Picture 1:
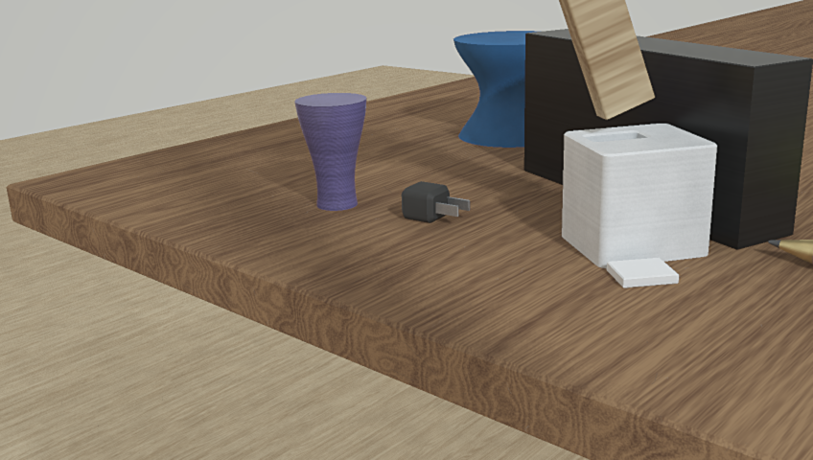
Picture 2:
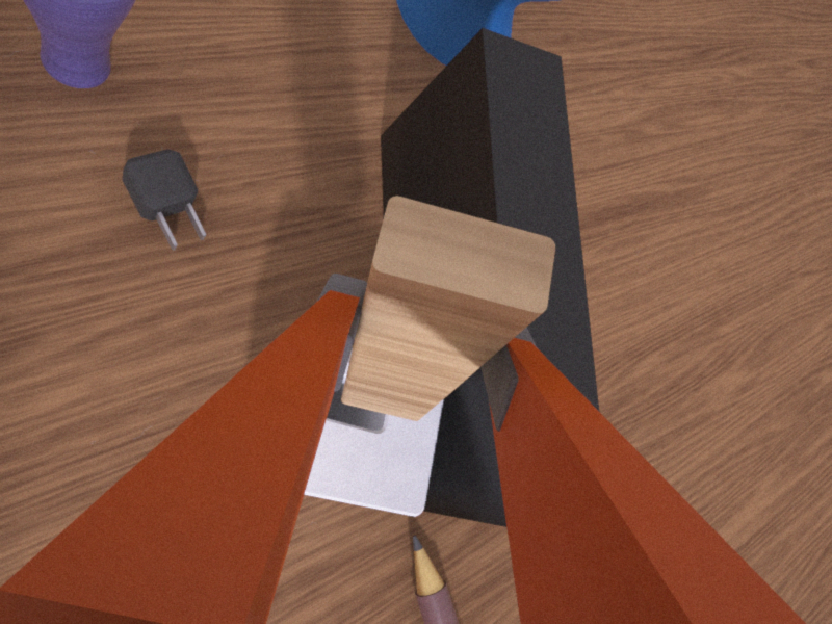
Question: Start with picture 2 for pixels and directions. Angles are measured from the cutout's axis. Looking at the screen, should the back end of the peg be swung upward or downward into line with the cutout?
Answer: downward

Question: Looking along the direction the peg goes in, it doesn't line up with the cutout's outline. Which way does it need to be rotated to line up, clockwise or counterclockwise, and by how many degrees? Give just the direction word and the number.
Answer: counterclockwise 2

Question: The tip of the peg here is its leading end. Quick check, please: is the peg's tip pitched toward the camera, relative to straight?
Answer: No

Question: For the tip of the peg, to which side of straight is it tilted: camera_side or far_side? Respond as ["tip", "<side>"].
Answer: ["tip", "far_side"]

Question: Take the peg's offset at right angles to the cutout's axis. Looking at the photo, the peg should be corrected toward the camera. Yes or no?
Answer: Yes

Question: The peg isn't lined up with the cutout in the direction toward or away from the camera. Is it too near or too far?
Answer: Too far
